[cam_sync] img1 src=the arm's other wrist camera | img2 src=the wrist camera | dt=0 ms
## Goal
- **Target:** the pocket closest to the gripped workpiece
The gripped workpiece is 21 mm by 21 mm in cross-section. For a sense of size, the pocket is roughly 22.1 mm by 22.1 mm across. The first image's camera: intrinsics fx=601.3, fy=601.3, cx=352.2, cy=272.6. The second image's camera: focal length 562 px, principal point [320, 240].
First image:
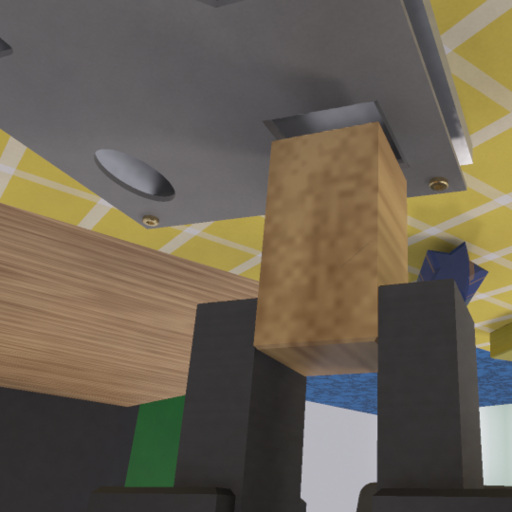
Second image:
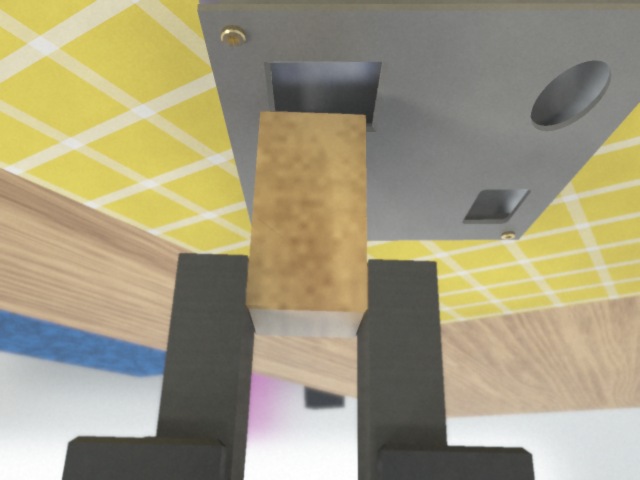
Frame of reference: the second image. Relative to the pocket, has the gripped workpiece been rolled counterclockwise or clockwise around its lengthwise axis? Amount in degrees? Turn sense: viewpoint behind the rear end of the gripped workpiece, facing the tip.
Clockwise, 1°
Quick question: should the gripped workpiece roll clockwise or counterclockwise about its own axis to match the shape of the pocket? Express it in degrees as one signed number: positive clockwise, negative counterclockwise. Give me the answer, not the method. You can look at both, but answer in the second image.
-1
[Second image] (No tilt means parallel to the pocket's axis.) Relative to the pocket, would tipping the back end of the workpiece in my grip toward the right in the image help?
Yes
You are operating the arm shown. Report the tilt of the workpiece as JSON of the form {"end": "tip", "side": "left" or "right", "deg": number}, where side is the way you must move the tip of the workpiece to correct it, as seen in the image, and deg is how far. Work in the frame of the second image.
{"end": "tip", "side": "left", "deg": 2}
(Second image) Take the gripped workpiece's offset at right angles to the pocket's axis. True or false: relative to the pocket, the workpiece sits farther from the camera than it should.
True
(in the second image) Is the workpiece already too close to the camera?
No
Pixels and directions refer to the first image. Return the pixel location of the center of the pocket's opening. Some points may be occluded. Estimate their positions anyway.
[339, 145]
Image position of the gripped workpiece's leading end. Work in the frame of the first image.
[342, 160]
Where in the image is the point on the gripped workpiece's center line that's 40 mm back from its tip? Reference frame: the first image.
[335, 356]
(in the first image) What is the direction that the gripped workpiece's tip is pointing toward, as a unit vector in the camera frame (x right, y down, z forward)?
[0.02, -0.92, 0.38]
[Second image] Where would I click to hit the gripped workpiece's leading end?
[312, 139]
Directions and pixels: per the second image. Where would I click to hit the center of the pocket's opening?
[325, 100]
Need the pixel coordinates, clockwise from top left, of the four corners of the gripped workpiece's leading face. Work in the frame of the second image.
[263, 110], [362, 114], [354, 164], [268, 161]
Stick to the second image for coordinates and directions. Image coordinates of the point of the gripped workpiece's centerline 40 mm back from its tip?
[306, 320]
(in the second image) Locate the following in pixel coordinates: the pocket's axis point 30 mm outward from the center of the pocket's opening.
[327, 228]
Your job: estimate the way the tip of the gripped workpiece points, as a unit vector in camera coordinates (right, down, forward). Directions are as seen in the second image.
[0.02, -0.92, 0.38]
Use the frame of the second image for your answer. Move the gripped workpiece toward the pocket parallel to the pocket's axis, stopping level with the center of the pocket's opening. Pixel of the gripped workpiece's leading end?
[311, 113]
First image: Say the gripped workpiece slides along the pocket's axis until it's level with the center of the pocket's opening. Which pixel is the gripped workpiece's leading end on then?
[344, 130]
